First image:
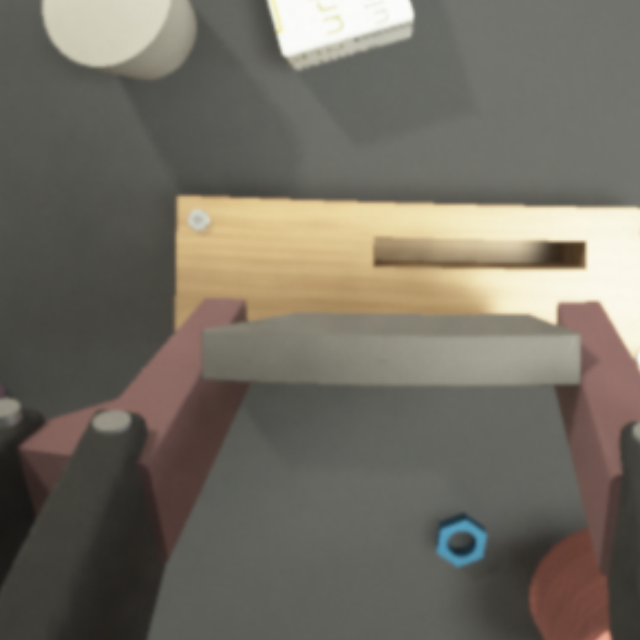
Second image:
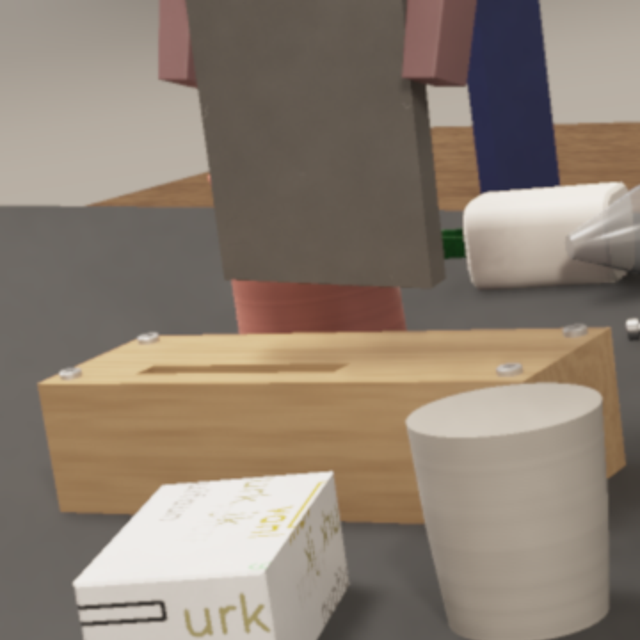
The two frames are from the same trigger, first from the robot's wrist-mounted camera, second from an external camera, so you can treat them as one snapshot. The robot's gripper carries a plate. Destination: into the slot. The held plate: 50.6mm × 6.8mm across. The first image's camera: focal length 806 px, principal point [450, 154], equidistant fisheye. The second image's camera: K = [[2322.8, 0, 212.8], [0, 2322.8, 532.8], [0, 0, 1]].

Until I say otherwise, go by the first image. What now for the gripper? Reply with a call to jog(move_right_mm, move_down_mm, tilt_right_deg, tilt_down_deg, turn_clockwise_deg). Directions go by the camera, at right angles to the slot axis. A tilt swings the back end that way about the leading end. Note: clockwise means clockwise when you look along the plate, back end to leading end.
jog(16.8, -15.5, 4, 5, 1)
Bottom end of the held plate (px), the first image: [412, 329]
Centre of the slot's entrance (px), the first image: [481, 254]
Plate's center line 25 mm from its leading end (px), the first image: [406, 337]
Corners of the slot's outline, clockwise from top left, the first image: [373, 236], [587, 240], [586, 270], [372, 266]
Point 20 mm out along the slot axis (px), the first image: [492, 259]
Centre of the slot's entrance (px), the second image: [240, 368]
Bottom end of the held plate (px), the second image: [332, 279]
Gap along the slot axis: 15.4 mm
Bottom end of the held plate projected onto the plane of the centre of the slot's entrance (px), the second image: [342, 348]
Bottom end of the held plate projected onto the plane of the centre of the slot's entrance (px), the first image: [410, 319]
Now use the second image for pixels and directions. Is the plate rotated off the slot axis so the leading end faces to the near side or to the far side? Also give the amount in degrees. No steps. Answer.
7° to the far side
